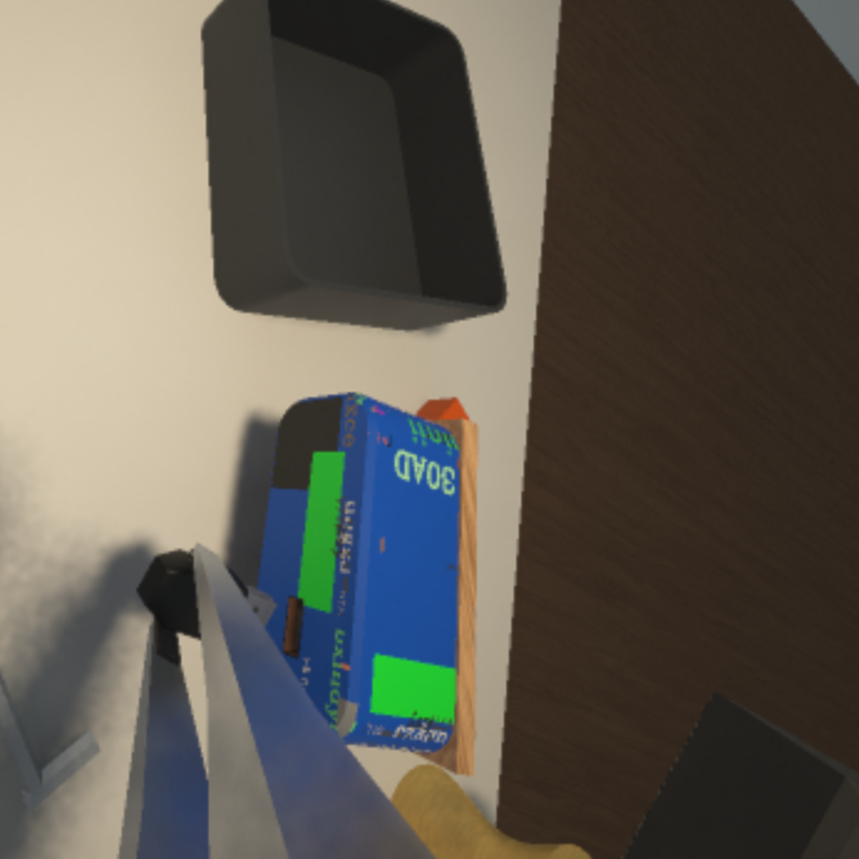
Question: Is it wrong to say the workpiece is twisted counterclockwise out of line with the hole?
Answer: Yes
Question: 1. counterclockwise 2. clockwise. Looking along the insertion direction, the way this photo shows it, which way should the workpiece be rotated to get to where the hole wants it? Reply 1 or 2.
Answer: 1
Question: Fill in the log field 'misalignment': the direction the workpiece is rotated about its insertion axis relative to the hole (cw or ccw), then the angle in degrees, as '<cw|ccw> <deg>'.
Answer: cw 24.8
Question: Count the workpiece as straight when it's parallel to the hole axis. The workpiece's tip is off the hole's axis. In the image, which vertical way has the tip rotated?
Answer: Down
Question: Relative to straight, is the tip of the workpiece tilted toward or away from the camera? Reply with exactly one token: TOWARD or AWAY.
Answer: AWAY
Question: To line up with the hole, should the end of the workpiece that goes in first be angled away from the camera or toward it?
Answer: toward
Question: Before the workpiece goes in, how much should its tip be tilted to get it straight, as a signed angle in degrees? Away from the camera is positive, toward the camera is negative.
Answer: -4.8°
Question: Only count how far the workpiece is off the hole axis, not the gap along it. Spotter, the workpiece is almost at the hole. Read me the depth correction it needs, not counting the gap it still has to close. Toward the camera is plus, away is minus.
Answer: +2.1 mm
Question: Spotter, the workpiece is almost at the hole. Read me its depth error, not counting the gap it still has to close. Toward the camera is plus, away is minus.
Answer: -2.1 mm
